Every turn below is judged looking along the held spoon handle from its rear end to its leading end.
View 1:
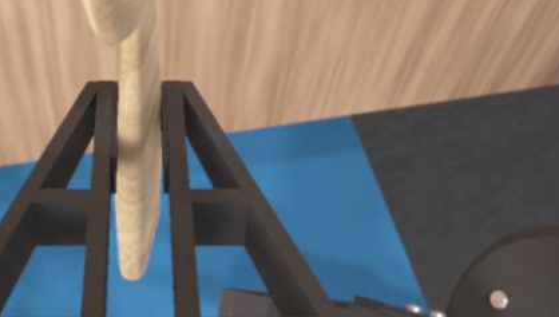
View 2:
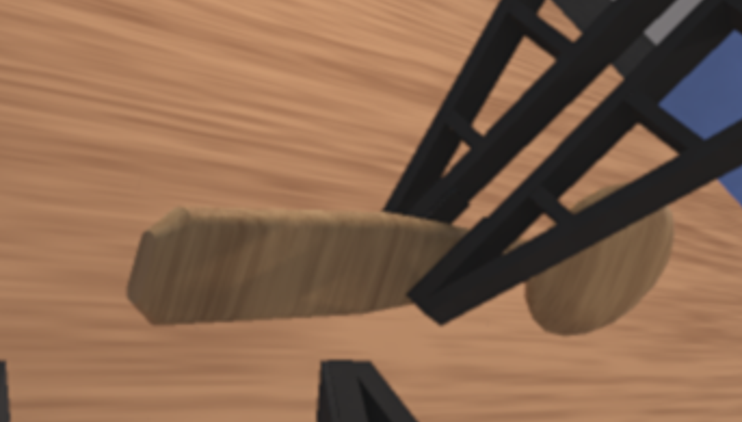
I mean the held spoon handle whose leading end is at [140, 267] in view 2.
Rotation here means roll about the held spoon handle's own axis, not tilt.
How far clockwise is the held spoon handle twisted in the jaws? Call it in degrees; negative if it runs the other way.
15
